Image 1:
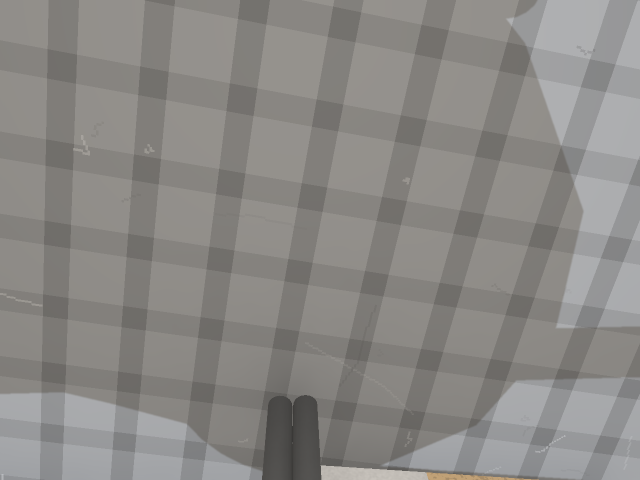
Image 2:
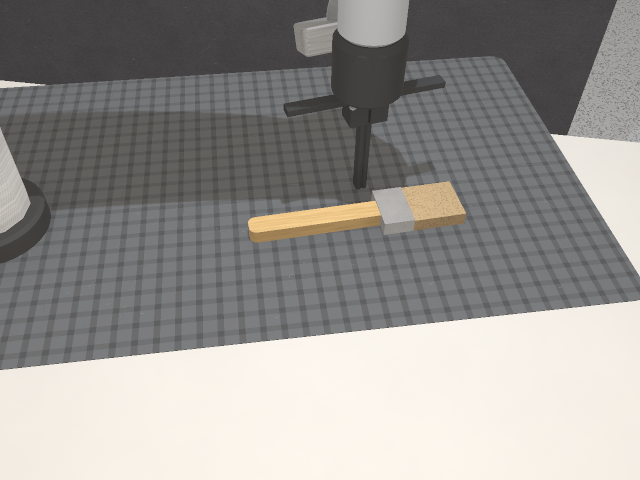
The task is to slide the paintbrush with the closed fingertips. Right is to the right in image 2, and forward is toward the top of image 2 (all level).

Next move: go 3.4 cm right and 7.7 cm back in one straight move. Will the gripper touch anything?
Yes.
